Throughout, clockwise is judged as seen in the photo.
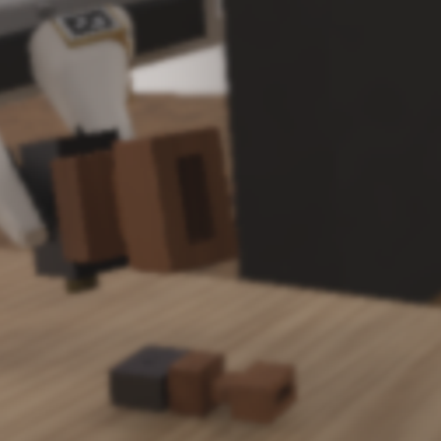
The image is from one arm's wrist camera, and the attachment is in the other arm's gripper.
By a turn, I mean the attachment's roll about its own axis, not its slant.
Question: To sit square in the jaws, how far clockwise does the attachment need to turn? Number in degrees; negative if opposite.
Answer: -7
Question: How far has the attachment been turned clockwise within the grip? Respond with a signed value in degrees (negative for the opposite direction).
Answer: 7
